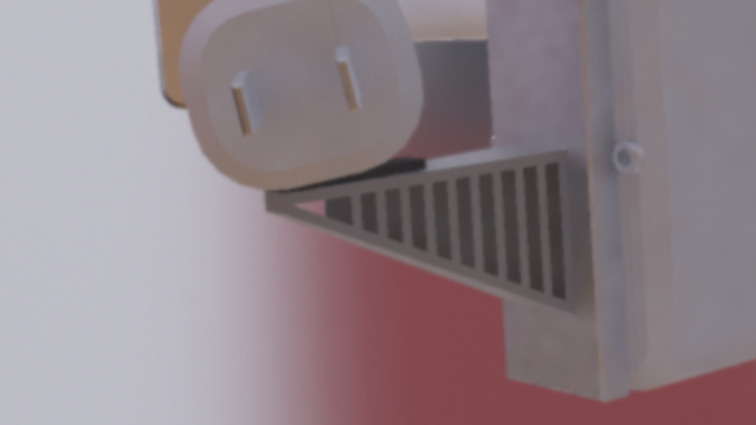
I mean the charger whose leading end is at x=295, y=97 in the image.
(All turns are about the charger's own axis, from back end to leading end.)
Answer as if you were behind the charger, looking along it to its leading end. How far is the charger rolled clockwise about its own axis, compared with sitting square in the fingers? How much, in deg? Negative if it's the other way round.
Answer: 11
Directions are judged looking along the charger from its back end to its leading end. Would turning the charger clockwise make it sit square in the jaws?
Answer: No
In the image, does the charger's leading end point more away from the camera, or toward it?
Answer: Toward
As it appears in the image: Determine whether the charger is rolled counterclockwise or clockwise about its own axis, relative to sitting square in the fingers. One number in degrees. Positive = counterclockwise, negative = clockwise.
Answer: 11
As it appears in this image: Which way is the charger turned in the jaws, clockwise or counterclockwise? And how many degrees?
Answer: Counterclockwise, 11°
